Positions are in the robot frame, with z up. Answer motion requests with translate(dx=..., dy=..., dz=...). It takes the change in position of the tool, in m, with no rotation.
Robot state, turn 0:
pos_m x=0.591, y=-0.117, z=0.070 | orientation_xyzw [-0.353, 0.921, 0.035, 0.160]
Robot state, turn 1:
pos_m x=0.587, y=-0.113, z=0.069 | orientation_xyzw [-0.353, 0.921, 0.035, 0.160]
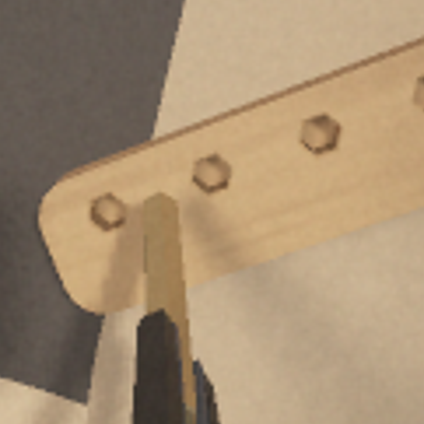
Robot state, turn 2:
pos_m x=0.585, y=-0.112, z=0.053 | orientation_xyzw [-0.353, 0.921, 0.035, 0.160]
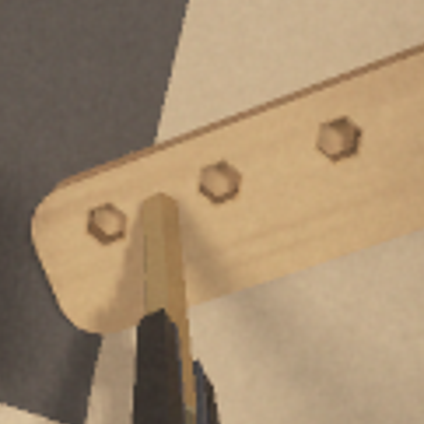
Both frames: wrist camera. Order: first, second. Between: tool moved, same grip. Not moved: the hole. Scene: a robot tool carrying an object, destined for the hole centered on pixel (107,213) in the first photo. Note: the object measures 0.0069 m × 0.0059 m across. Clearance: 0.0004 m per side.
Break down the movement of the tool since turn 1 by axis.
x=-0.002, y=0.001, z=-0.016
